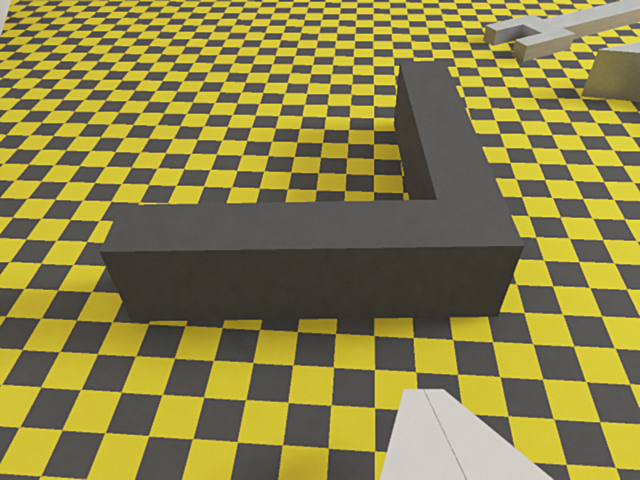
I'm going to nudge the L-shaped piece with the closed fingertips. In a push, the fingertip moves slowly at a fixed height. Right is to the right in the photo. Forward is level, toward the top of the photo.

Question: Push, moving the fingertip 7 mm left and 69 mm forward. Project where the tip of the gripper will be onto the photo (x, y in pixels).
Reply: (369, 209)

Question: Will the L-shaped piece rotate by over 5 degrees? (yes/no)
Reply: no

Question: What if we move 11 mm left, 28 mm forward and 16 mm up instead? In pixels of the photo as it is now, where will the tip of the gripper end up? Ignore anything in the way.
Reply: (367, 265)

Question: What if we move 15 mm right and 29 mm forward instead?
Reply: (460, 303)

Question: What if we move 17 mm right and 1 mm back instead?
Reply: (496, 404)

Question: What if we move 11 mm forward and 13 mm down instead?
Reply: (408, 385)

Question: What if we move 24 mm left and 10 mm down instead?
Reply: (320, 422)
